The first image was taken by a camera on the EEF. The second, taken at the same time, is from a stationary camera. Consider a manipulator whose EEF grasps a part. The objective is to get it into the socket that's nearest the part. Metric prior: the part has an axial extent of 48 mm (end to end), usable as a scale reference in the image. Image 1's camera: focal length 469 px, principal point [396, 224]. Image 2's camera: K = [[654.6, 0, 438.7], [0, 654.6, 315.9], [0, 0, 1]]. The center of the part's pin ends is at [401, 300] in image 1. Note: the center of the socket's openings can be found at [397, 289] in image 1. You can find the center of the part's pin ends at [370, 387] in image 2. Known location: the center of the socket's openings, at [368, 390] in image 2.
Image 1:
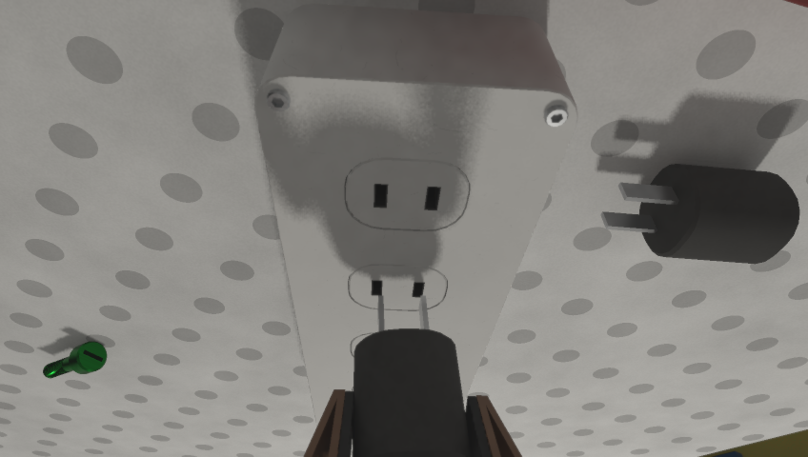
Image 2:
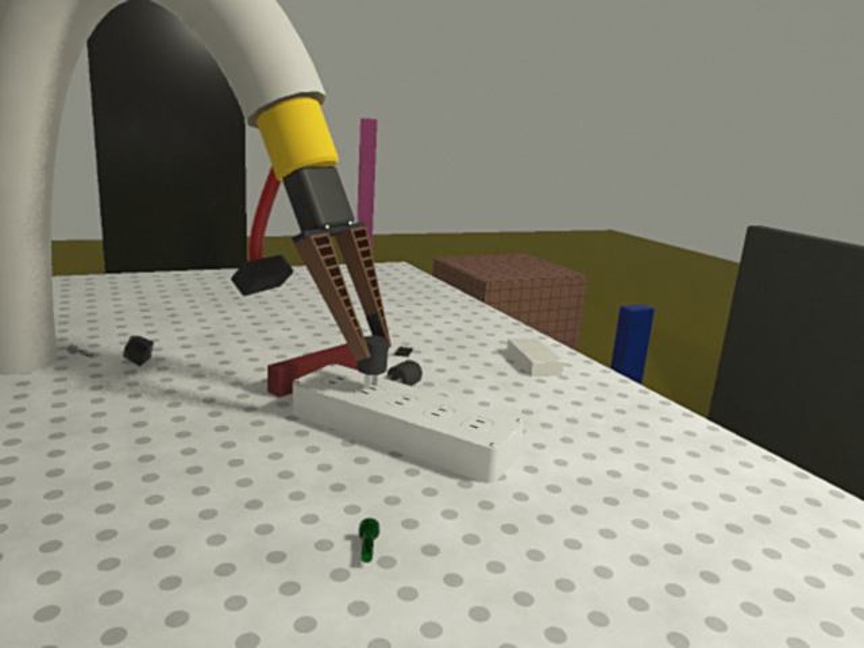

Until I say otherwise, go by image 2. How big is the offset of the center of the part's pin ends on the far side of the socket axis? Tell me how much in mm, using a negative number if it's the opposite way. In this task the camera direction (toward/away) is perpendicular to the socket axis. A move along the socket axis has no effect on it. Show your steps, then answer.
Image 2: leading end at [370, 387], socket at [368, 390]
Image 1: leading end at [401, 300], socket at [397, 289]
Let g be the gap along the axis, d the offset away from image 2's camera, and s the offset to the right in image 2
s ≈ 1.8 mm
In image 2 it looks 3.1 mm out along the axis: 0.92 g + 0.4 d = 3.1
In image 1 it looks 1.2 mm across the axis (right is positive): 0.85 d + 0.53 s = 1.2
Solving: g = 3.2 mm, d = 0.3 mm
Answer: 0.3
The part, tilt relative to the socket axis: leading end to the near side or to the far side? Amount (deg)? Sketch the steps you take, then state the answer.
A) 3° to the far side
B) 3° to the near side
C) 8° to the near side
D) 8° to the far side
If it were straight, the part would be seen about 67° from end-on
It's seen about 70° from end-on
Its rear end leans 70 - 67 = 3° to the far side, so its leading end points to the near side
Answer: B
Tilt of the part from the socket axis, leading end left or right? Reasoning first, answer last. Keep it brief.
Leading end at [370, 387]
30 mm back along its center line: [372, 357]
If it were straight, that would be at [371, 358]
The difference has a component of 1.0 px right
At about 1.06 px/mm, that's 1.0 / 1.06 = 0.9 mm
Its rear end leans asin(0.9 / 30) = 2° that way, so its leading end points left
Answer: left
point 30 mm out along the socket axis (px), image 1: [396, 383]
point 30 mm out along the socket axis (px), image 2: [369, 361]
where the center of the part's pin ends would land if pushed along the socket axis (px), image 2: [370, 390]
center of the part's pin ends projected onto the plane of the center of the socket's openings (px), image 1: [401, 291]
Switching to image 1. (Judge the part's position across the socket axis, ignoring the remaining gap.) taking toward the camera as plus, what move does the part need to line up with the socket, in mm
+1.4 mm
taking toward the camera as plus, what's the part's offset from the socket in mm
-1.4 mm
